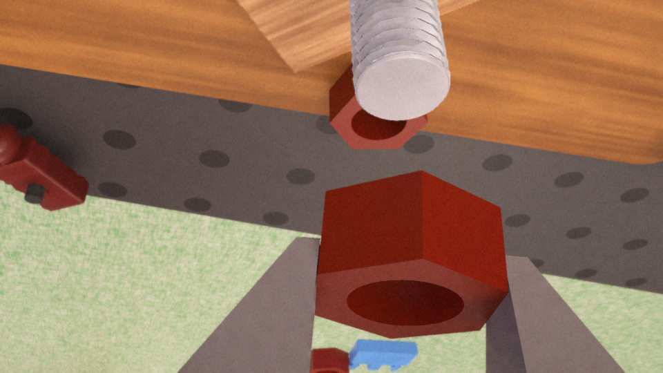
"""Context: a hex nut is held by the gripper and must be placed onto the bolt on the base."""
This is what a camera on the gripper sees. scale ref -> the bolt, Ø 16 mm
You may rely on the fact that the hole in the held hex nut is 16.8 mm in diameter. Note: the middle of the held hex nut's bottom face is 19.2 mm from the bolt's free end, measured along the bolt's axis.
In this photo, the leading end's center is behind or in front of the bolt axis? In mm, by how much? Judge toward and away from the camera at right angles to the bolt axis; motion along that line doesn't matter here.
behind, 9.1 mm

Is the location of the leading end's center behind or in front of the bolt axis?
behind

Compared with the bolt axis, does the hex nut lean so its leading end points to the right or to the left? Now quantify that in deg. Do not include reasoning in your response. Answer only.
right, 5.5°

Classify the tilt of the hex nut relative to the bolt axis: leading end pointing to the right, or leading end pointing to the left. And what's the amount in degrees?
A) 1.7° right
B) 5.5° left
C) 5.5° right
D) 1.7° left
C

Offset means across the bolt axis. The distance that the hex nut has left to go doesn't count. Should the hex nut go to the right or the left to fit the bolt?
It should go to the right.

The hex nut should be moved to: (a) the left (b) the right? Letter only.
b
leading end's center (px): [405, 222]
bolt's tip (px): [402, 91]
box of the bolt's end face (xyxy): [357, 58, 447, 120]
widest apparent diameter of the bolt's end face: 90 px
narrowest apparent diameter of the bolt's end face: 61 px
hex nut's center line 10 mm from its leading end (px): [404, 281]
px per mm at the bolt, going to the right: 6.2
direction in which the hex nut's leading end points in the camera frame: [0.08, -0.83, 0.55]
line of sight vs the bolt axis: 47.4°
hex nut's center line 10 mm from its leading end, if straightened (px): [411, 281]
